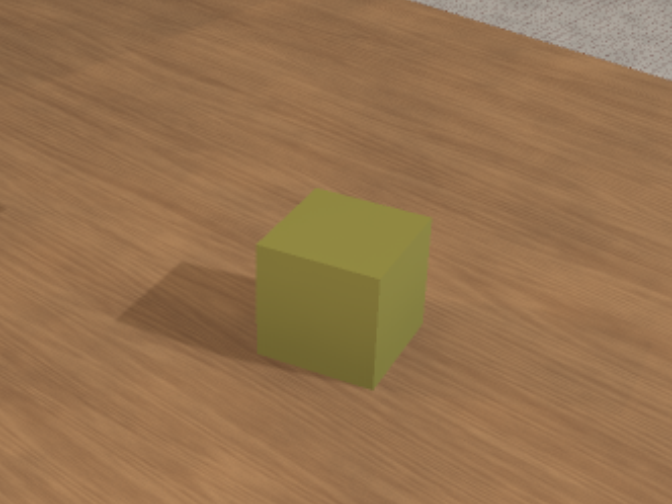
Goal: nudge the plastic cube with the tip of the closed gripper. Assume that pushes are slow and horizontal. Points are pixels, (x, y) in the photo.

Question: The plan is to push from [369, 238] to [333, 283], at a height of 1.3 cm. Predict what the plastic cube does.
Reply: It slides, and turns counterclockwise by about 5° (seen from above).

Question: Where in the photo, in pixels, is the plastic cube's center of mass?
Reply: [343, 286]
